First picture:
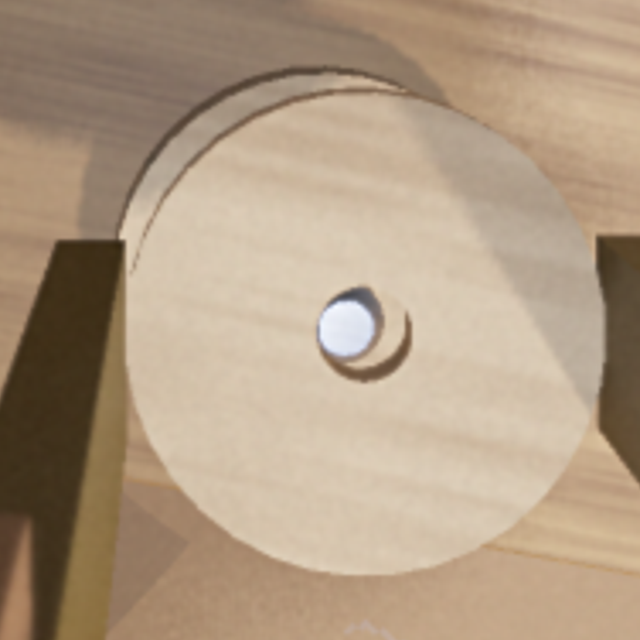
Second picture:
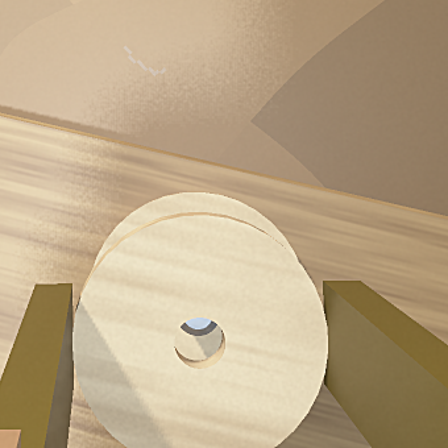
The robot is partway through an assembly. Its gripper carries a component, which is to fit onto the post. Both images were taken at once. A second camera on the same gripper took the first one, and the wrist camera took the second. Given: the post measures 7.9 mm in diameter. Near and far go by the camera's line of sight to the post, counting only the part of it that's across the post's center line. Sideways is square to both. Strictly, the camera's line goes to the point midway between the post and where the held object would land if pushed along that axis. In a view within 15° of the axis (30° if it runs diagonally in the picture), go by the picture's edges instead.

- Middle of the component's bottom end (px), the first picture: (359, 320)
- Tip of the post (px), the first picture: (346, 328)
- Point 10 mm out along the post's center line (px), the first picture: (367, 370)
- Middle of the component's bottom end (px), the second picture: (197, 335)
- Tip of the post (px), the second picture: (197, 314)
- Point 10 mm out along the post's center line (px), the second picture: (198, 324)
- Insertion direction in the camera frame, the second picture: [0.10, 0.09, 0.99]
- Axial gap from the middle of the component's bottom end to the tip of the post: 5.2 mm
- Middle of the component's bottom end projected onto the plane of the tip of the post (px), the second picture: (196, 330)
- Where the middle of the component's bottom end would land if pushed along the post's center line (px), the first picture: (348, 300)

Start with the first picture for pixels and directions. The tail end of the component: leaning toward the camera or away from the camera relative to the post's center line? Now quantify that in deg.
Toward, 7°

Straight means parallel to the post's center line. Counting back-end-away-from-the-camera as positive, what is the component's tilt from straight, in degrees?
-7 degrees

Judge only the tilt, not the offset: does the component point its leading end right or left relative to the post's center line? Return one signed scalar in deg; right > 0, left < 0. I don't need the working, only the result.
2

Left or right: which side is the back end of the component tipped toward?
Left

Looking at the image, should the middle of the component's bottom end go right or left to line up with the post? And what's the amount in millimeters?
Left, 1.4 mm

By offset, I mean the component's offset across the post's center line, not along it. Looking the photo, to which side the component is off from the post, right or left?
Right

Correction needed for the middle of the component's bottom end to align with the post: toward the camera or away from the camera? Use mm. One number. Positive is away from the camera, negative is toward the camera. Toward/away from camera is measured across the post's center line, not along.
2.2

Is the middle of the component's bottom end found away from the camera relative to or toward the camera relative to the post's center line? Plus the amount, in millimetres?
Toward, 2.2 mm

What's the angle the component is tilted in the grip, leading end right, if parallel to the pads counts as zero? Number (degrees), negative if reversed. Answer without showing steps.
0

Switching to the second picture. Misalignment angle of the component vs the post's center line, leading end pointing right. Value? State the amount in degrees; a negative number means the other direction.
-5

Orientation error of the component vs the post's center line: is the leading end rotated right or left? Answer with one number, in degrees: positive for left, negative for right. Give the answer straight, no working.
5
